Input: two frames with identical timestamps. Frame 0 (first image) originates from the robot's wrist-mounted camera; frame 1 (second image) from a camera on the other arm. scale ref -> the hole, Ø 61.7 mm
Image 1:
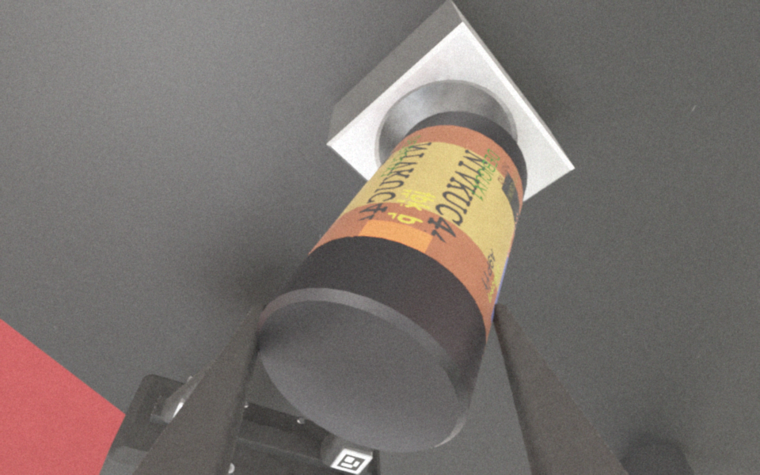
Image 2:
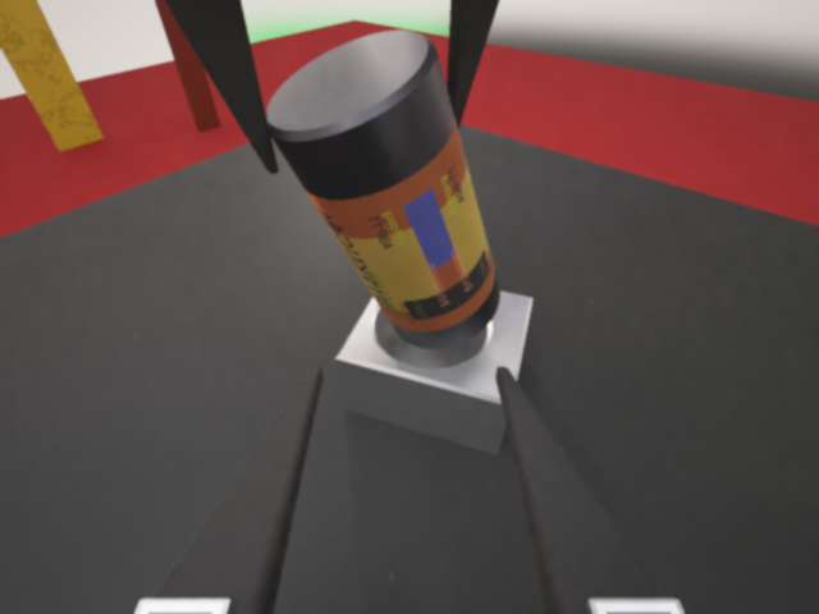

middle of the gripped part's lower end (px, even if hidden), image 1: (459, 173)
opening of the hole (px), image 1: (445, 150)
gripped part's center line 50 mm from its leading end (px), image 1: (428, 235)
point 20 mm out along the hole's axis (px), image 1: (450, 172)
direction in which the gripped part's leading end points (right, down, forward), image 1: [0.35, -0.55, 0.76]
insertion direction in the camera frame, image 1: [0.00, -0.61, 0.79]
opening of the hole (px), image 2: (431, 321)
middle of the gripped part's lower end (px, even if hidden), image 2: (444, 302)
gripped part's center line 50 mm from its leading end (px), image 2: (413, 233)
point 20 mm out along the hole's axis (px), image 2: (432, 294)
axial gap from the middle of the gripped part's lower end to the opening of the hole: 14.9 mm
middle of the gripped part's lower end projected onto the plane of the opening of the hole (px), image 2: (442, 322)
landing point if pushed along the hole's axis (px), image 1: (455, 157)

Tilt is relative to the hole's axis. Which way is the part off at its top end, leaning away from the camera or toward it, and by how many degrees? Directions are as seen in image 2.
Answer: Toward the camera, 11°

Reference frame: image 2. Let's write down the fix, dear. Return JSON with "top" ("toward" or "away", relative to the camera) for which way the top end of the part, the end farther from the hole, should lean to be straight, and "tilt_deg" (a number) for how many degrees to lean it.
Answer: {"top": "away", "tilt_deg": 11}

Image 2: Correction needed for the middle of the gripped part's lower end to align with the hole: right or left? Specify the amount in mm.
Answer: left, 6.2 mm

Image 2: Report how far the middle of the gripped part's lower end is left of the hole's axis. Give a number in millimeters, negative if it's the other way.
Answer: -6.2

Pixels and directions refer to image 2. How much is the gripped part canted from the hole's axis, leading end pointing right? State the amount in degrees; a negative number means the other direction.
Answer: +18

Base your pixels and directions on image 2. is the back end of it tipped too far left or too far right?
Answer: left

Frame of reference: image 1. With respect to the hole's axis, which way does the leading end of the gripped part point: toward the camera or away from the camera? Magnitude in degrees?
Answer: away, 8°
